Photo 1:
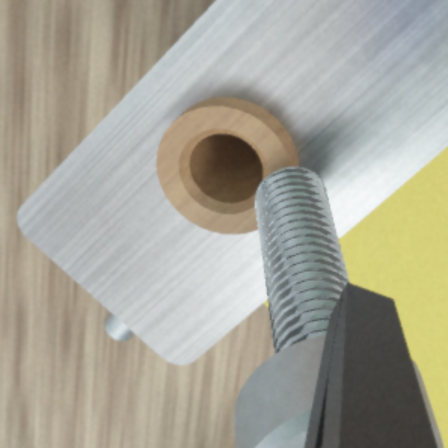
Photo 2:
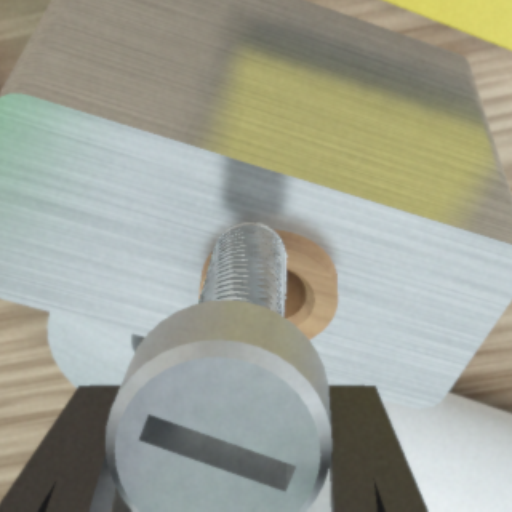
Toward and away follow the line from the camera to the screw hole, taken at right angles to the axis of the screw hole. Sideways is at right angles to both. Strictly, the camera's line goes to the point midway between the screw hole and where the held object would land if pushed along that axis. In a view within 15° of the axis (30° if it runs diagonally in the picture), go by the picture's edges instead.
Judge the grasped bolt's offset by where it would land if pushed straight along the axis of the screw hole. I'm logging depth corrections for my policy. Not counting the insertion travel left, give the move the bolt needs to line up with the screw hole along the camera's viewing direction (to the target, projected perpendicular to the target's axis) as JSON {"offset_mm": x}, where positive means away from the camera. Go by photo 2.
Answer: {"offset_mm": 9.8}
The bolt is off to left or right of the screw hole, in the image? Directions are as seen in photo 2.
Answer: Left
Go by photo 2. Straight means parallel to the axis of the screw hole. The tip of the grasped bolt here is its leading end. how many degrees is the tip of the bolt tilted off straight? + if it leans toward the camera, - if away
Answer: -21.5°
